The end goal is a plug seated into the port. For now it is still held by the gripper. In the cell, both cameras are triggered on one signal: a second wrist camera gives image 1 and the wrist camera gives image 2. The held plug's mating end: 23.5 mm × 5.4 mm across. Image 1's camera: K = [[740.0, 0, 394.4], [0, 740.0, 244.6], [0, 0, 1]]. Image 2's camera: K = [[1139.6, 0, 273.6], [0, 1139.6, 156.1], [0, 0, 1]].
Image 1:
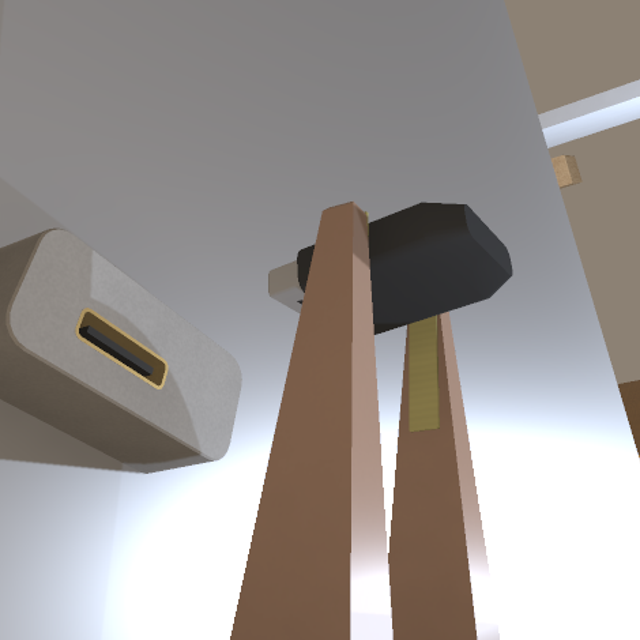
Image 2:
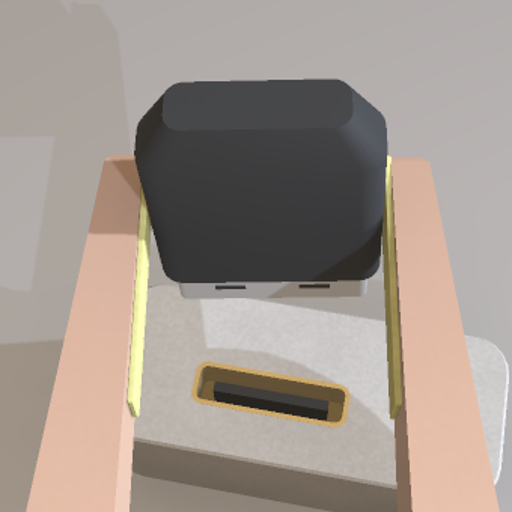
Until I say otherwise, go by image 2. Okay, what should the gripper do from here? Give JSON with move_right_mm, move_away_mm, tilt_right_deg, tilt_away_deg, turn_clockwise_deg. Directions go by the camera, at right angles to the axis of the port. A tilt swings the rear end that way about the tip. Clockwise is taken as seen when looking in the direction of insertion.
{"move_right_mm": -1.2, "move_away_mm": 0.9, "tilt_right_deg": 1, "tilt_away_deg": -3, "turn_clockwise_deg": 10}
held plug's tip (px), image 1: (307, 306)
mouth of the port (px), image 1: (124, 350)
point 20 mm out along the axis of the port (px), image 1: (199, 329)
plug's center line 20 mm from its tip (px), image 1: (400, 273)
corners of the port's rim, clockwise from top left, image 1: (85, 309), (166, 364), (160, 387), (76, 333)
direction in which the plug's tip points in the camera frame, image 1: [-0.86, 0.32, 0.39]
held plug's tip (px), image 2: (273, 279)
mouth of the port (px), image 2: (270, 394)
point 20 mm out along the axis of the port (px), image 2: (268, 347)
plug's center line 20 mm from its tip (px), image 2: (265, 195)
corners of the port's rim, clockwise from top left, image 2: (202, 364), (346, 390), (340, 424), (194, 397)
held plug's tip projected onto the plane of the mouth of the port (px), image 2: (278, 399)
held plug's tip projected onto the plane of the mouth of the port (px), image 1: (128, 355)
